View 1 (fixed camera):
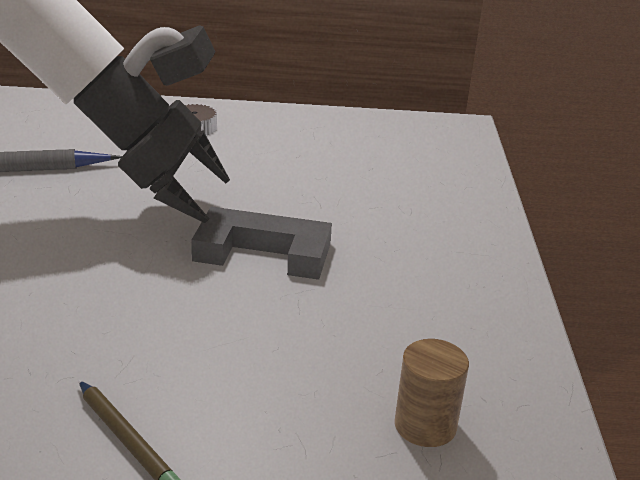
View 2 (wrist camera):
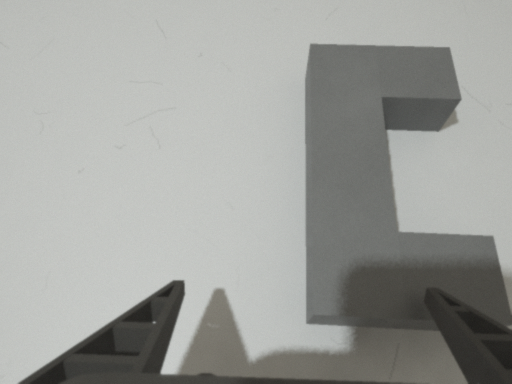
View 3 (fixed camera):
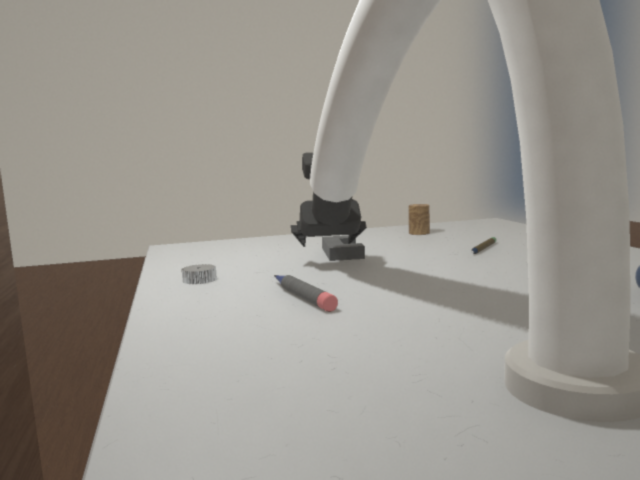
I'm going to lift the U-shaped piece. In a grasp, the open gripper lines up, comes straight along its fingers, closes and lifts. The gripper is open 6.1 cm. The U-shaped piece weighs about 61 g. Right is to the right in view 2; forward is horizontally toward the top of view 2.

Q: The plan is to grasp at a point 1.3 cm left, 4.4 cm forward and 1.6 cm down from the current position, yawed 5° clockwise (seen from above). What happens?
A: A finger hits the U-shaped piece on the way in.
